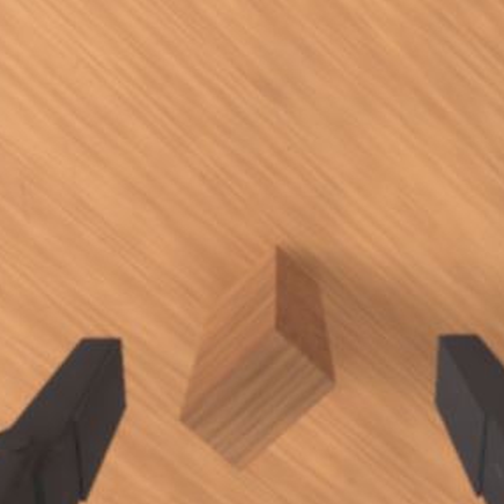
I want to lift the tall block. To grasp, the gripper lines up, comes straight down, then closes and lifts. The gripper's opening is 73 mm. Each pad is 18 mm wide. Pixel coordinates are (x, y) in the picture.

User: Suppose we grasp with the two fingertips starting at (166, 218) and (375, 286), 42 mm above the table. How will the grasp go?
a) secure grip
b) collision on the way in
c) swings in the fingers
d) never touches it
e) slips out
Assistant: e
